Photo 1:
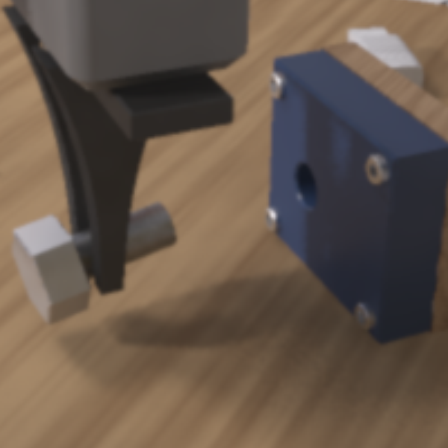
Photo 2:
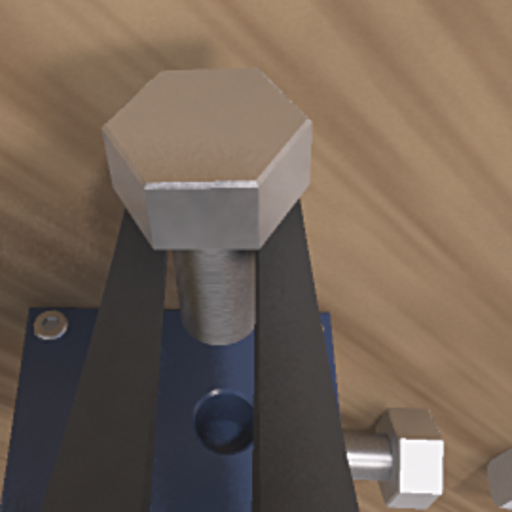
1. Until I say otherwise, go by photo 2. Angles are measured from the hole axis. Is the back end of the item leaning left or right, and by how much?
Left, 5°
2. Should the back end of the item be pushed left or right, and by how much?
Right, 5°
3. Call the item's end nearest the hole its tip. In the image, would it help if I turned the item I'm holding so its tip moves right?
No
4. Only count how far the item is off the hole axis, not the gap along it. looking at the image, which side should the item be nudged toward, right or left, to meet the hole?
right
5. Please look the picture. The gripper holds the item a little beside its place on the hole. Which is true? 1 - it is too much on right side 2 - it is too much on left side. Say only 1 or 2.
2
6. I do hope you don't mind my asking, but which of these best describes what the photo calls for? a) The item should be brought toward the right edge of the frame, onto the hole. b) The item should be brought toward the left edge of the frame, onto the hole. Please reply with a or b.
a
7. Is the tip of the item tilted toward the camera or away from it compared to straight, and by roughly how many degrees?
Toward the camera, 8°
